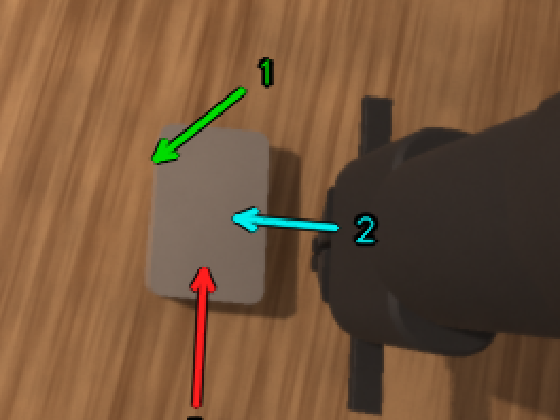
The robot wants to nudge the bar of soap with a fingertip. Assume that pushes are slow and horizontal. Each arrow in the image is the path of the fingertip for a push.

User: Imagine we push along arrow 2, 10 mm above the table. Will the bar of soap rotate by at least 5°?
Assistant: No.
